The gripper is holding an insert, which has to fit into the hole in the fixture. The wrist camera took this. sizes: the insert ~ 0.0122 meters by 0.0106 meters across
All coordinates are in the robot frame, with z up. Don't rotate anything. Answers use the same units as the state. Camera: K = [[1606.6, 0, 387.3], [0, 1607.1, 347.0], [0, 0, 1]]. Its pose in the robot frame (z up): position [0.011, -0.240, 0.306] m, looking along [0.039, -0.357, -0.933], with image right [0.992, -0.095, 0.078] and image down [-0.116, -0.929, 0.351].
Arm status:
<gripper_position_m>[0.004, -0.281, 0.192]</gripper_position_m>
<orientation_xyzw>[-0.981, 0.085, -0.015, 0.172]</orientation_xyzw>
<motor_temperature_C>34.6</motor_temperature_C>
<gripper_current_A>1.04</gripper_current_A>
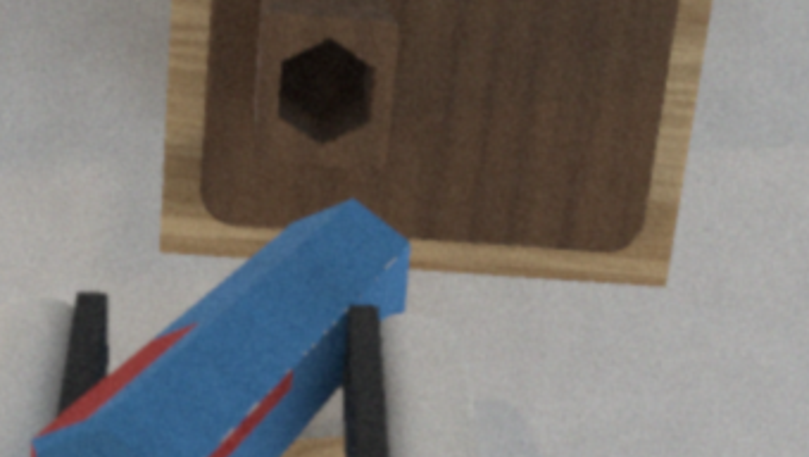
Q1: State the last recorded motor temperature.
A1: 34.6 C

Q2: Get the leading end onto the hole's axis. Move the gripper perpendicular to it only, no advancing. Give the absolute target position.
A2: [0.005, -0.280, 0.192]
